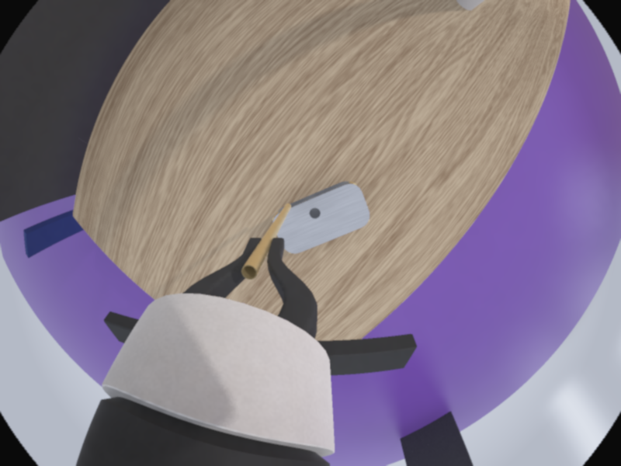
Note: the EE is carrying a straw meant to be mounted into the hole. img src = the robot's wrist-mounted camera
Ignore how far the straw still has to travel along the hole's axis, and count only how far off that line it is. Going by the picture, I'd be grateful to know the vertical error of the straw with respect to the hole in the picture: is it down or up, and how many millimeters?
Up, 12.0 mm
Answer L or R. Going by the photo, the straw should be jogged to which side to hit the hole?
R
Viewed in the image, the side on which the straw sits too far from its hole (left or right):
Left
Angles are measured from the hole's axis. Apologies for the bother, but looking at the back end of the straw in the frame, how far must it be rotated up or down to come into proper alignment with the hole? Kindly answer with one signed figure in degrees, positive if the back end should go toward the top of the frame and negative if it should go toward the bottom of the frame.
-3°
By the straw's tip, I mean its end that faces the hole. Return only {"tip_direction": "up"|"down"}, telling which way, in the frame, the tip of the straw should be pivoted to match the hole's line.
{"tip_direction": "up"}
